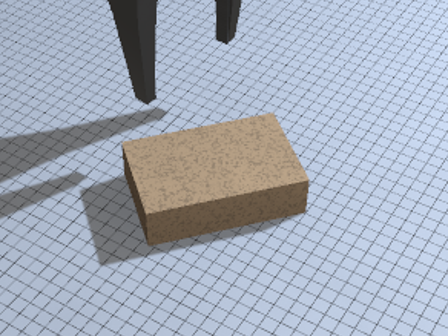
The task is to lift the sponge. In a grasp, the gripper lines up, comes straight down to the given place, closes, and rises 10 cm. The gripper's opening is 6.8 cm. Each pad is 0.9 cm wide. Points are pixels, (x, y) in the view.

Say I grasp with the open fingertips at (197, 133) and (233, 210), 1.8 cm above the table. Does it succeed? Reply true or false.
true
